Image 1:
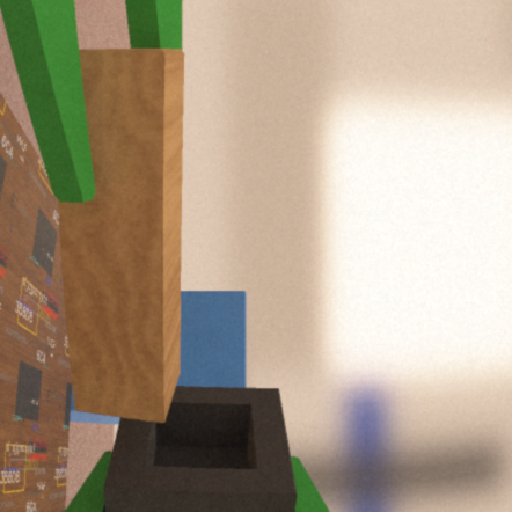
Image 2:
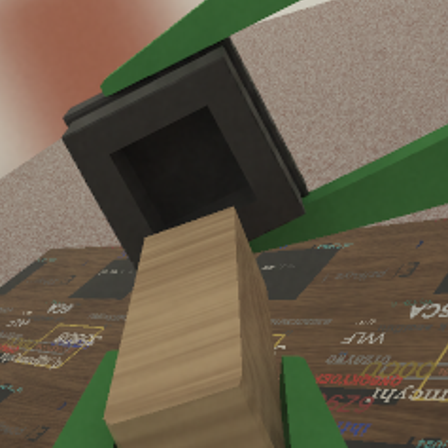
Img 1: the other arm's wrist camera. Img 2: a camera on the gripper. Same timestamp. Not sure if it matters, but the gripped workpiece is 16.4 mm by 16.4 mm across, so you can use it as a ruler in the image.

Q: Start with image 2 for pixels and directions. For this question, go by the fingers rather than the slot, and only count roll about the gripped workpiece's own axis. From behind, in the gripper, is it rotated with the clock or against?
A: against
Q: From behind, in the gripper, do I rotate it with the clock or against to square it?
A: with
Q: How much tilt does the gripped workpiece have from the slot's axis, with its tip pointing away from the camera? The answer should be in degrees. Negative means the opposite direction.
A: 0
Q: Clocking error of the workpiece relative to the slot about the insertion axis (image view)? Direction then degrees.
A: CW 6 deg
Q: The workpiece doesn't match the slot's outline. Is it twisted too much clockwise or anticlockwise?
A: clockwise
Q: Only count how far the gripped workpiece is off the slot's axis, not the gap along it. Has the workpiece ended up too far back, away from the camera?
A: Yes
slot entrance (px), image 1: (202, 433)
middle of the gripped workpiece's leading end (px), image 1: (130, 393)
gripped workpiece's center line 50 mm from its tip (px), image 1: (123, 124)
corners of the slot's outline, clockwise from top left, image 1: (155, 401), (251, 404), (257, 469), (145, 465)
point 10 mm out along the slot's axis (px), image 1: (203, 391)
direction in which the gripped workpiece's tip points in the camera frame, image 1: [-0.02, 0.95, 0.30]
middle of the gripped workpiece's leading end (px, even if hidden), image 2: (206, 262)
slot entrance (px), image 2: (183, 177)
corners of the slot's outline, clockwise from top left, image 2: (109, 154), (207, 105), (258, 200), (161, 247)
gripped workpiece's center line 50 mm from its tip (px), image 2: (200, 406)
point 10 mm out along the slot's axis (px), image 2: (181, 194)
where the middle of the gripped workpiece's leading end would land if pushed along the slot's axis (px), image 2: (206, 248)
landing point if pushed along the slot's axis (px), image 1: (131, 422)
